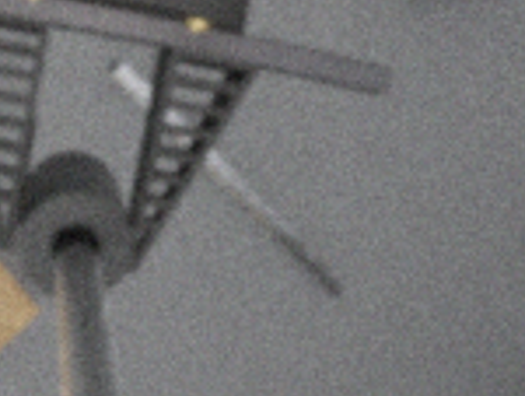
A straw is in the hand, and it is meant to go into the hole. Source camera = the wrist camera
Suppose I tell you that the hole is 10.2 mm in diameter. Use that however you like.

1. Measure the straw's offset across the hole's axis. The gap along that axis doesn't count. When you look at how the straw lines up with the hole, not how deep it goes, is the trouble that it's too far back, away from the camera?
Yes
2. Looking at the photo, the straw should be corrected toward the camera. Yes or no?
Yes
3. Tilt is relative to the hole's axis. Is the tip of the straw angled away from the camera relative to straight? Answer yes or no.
yes
